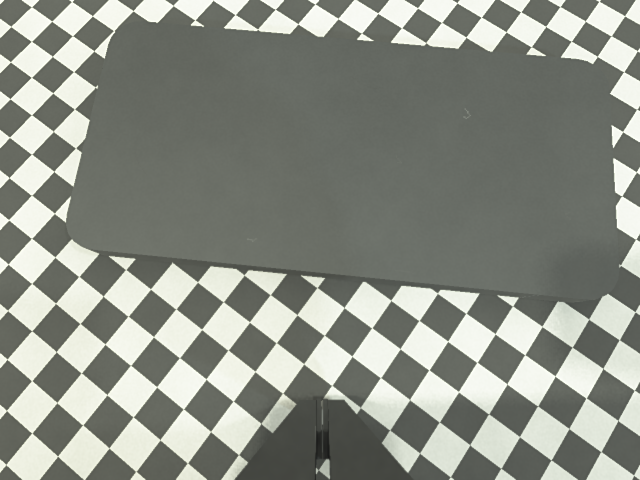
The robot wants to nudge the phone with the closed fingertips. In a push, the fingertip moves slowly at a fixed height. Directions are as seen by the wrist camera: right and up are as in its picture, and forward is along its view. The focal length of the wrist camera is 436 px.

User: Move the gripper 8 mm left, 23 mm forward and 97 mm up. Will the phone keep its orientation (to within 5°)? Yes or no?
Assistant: No
